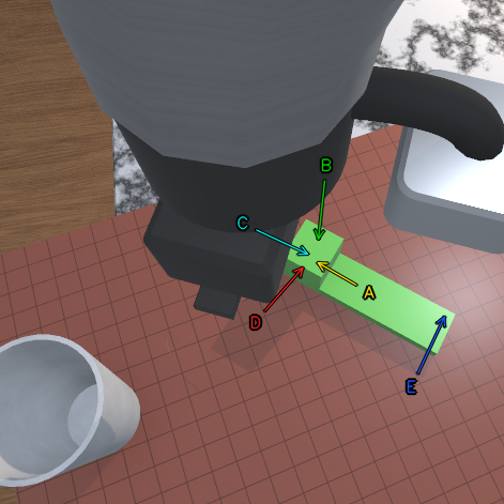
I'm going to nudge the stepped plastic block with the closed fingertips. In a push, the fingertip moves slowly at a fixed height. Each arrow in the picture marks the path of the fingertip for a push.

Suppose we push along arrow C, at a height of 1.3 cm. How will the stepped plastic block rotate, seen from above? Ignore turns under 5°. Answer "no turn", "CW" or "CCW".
no turn

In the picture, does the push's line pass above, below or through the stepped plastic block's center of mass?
Through it

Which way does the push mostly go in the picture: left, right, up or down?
right

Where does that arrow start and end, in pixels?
From (256, 229) to (307, 254)
